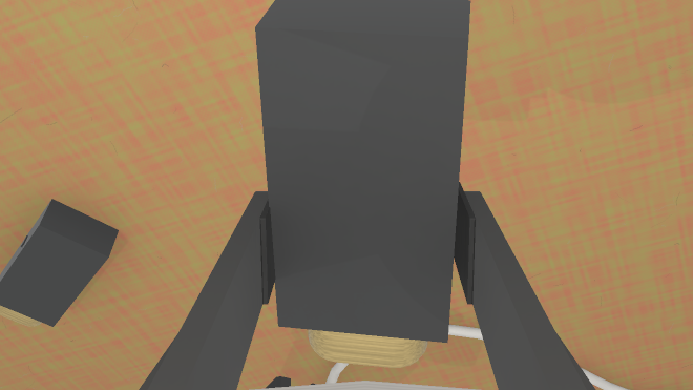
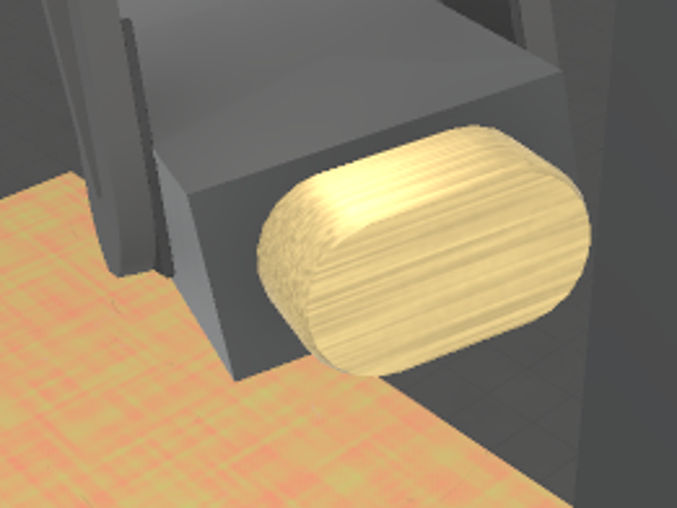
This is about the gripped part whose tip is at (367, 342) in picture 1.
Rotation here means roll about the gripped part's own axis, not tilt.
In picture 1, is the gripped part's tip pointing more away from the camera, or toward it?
away
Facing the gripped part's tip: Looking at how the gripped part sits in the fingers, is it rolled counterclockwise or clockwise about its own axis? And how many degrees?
counterclockwise, 8°
